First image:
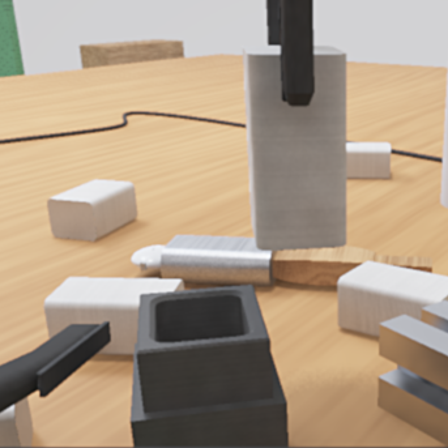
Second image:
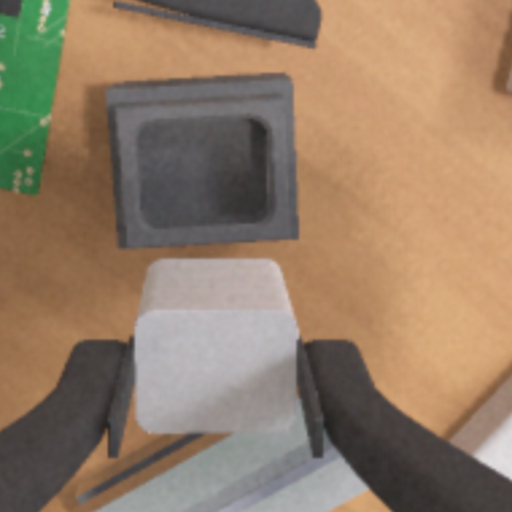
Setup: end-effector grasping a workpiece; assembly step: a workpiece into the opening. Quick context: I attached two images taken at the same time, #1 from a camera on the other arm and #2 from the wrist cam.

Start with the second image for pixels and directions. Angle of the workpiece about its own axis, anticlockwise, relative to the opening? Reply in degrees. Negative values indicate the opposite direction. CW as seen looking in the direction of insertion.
-3.3
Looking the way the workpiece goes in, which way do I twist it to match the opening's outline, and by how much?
Counterclockwise, 3.3°
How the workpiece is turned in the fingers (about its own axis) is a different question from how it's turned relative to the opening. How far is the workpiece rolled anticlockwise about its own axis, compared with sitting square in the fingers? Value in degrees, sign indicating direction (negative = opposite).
0.0
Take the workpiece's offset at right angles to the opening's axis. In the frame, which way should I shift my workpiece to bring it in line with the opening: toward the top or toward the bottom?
top
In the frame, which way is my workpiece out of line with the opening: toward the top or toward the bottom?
bottom
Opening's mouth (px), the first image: [200, 314]
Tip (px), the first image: [297, 232]
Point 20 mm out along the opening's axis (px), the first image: [190, 199]
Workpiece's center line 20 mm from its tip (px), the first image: [293, 110]
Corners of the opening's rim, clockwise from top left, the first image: [154, 297], [240, 290], [251, 333], [154, 342]
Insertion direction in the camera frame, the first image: [-0.01, 0.92, 0.40]
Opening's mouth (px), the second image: [203, 175]
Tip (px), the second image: [213, 310]
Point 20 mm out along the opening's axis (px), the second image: [202, 195]
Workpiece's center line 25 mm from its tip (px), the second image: [215, 362]
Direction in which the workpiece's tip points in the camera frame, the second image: [-0.01, -0.25, 0.97]
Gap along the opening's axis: 13.2 mm
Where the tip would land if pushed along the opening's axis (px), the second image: [213, 289]
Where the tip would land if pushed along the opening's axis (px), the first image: [299, 304]
